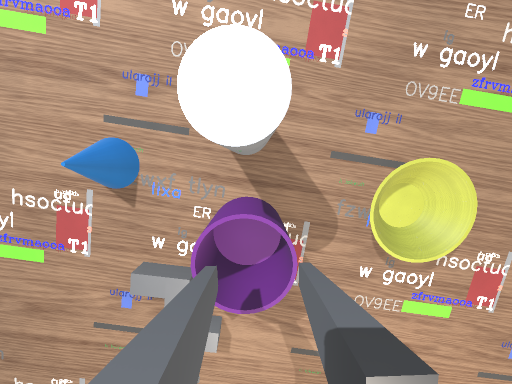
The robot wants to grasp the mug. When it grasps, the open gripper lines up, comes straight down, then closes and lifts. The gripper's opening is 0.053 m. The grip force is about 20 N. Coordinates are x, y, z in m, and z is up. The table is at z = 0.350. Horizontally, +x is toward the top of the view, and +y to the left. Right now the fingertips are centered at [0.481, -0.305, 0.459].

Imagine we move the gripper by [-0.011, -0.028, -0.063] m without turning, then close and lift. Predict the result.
It's held firmly, and lifts cleanly.

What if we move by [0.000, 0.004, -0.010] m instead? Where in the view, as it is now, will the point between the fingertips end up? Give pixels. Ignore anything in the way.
[252, 267]

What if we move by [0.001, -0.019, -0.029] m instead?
[280, 254]

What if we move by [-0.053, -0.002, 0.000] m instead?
[261, 346]

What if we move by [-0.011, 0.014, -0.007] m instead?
[238, 285]
